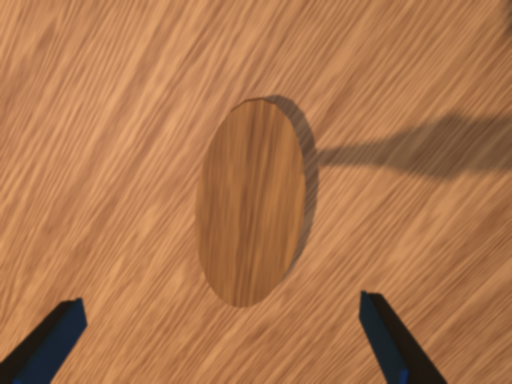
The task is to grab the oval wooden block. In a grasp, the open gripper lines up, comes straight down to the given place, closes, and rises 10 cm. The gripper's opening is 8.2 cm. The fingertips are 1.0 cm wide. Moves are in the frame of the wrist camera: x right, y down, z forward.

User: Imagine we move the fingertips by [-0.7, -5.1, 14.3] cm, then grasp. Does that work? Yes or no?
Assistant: No

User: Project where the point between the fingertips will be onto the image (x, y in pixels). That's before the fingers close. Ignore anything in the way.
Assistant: [232, 168]
